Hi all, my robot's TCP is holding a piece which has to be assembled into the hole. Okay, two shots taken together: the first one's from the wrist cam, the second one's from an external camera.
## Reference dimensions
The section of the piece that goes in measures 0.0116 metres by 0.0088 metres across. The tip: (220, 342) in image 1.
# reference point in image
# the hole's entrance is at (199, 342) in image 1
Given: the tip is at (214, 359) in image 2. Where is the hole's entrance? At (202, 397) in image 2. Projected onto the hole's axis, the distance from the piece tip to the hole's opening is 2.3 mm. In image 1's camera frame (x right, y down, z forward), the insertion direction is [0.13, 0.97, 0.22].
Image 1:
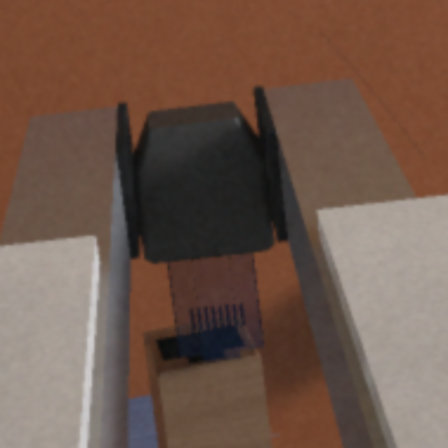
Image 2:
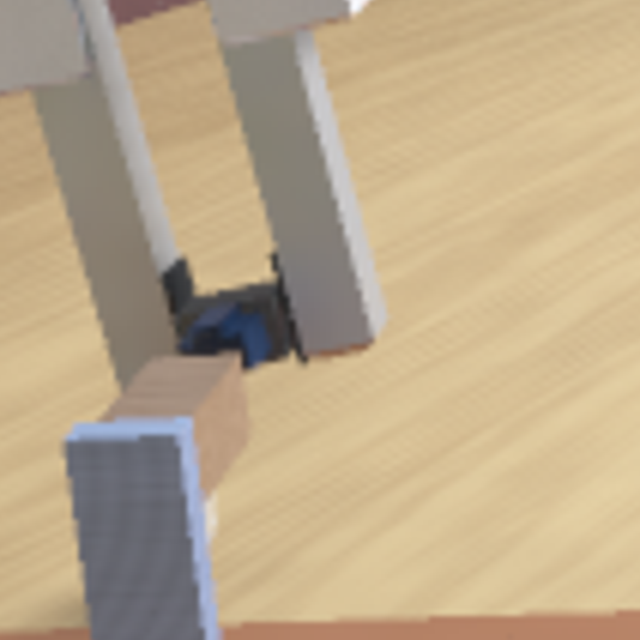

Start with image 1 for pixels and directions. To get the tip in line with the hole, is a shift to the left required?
Yes
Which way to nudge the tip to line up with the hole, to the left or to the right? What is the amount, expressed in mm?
2.9 mm left
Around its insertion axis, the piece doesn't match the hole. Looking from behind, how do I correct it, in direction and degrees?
Counter-clockwise by 9°
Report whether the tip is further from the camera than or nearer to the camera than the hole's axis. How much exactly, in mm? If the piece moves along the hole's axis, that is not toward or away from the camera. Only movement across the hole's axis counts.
5.2 mm nearer
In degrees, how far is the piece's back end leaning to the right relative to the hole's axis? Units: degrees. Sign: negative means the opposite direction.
0
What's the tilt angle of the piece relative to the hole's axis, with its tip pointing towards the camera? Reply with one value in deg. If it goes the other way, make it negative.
0
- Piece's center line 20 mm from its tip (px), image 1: (203, 207)
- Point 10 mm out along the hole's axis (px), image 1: (191, 277)
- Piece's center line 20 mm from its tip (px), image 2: (238, 329)
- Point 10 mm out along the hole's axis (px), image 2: (215, 381)
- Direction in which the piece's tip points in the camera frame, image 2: [-0.06, 0.38, -0.92]
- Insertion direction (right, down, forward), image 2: [-0.06, 0.38, -0.92]
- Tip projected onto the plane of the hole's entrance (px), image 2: (211, 363)
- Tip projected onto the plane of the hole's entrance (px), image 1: (222, 357)
